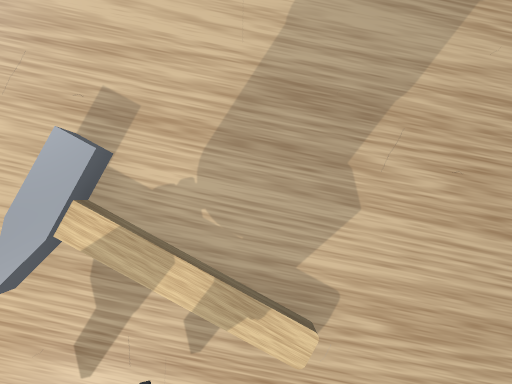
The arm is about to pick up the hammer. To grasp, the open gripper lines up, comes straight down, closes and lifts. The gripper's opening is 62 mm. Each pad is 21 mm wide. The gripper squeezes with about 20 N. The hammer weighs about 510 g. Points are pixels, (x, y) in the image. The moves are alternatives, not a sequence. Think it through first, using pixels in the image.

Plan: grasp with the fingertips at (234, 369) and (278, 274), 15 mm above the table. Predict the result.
Way in: clear.
The fingers overlap it by 5 mm from their tips.
Width at the pads: 24 mm
Once gripped, the pads press on it head-on.
Weight: about 510 g
Center of mass: (65, 209), 133 mm horizontally from the middle of where it's gripped
That's more twist than the pads can resist.
Answer: It swings in the fingers, since they grip too far from its center of mass.

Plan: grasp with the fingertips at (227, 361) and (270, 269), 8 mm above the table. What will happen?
Way in: clear.
The fingers overlap it by 12 mm from their tips.
Width at the pads: 24 mm
Once gripped, the pads press on it head-on.
Weight: about 510 g
Center of mass: (65, 209), 128 mm horizontally from the middle of where it's gripped
That's more twist than the pads can resist.
Answer: It swings in the fingers, since they grip too far from its center of mass.
